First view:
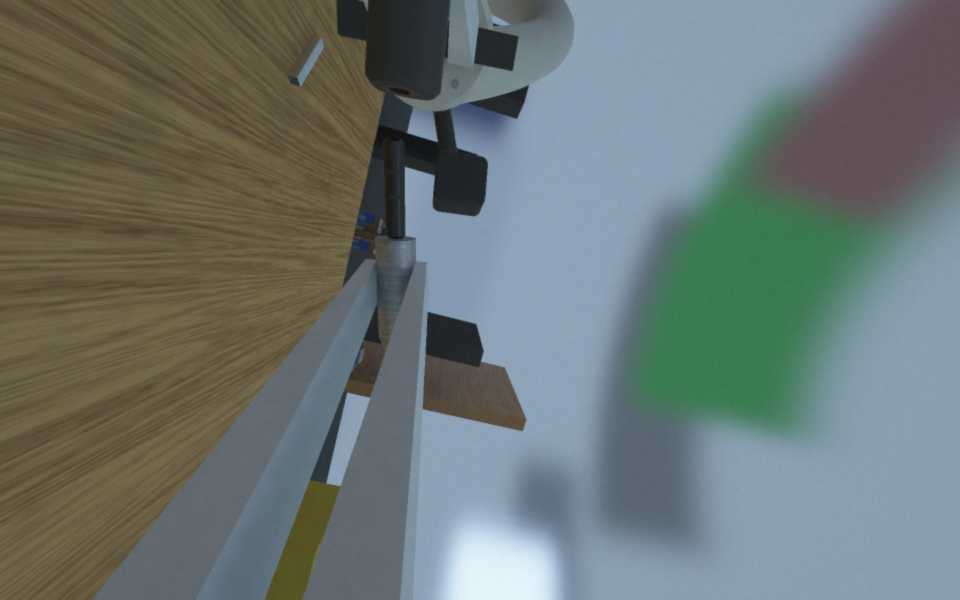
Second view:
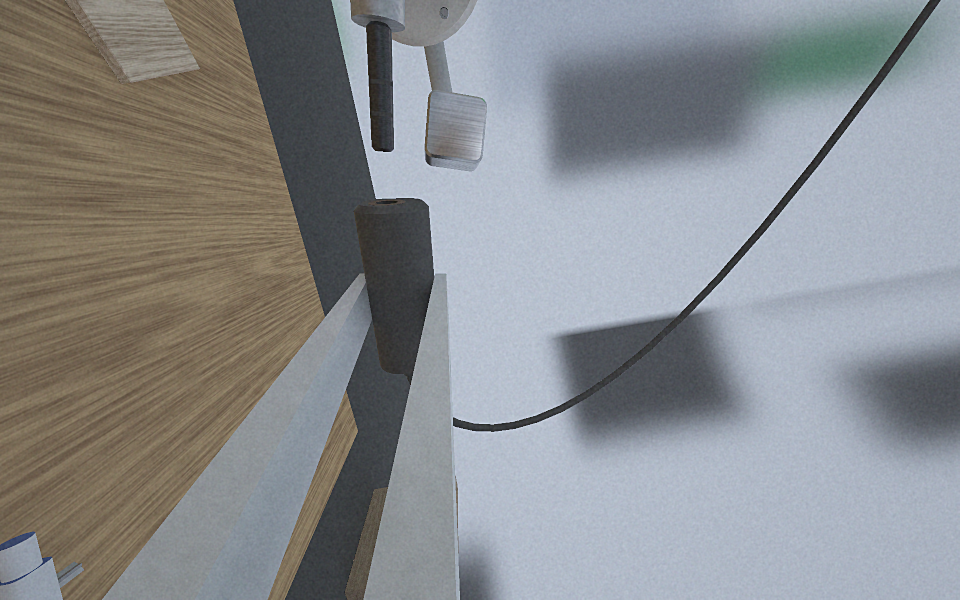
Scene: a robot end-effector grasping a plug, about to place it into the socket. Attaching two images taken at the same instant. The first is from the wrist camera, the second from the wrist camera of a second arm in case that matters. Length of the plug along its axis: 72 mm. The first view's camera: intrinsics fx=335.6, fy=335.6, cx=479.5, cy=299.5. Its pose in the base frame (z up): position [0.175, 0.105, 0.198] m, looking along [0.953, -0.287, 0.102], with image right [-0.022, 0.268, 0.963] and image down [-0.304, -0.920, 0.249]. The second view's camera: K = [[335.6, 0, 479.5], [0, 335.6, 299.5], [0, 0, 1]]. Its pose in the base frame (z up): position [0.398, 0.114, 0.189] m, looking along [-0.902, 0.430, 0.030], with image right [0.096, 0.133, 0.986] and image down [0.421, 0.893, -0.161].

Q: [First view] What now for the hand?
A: Tilt the plug's tail end 5.5° left, pivoting on its tip. Shift the plug 0.8 mm right and 4.0 mm away from the camera. Then slide it straight in.
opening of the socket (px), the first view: (399, 91)
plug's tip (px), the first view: (393, 138)
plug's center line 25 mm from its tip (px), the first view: (395, 222)
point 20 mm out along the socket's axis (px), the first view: (394, 161)
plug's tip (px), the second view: (383, 151)
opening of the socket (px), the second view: (386, 202)
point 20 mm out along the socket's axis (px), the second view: (377, 127)
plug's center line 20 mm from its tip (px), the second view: (380, 70)
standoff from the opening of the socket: 13.9 mm
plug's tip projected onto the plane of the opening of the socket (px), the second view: (389, 200)
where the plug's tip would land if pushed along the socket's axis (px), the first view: (397, 87)
